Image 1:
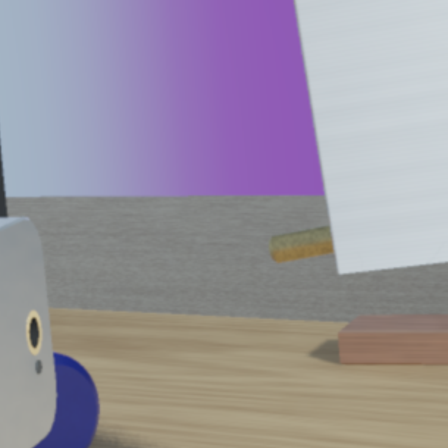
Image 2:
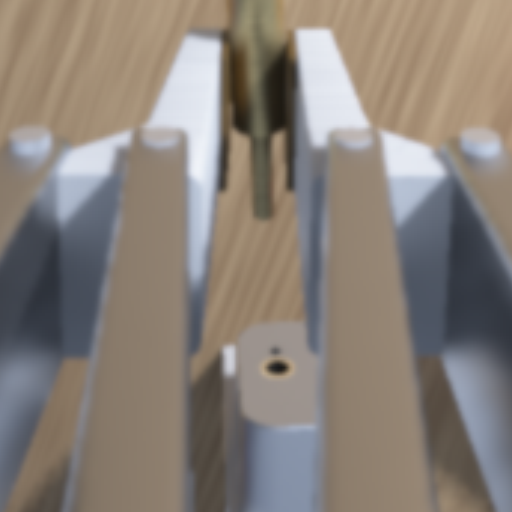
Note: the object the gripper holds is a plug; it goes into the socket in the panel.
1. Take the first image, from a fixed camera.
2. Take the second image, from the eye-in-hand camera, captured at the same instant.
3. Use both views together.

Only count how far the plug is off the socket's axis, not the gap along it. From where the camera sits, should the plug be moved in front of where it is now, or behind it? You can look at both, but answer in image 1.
in front
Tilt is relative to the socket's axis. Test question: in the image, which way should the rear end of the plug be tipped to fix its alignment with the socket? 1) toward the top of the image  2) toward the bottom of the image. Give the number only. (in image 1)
2
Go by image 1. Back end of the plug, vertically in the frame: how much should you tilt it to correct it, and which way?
8°, down
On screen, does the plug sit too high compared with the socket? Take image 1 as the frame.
Yes
